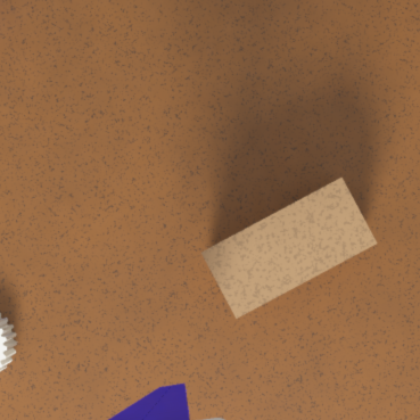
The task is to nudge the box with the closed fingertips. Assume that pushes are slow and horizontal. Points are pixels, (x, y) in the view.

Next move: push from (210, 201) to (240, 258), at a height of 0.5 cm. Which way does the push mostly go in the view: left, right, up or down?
down

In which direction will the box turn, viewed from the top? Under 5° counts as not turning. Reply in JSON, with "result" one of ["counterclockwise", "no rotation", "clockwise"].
{"result": "counterclockwise"}
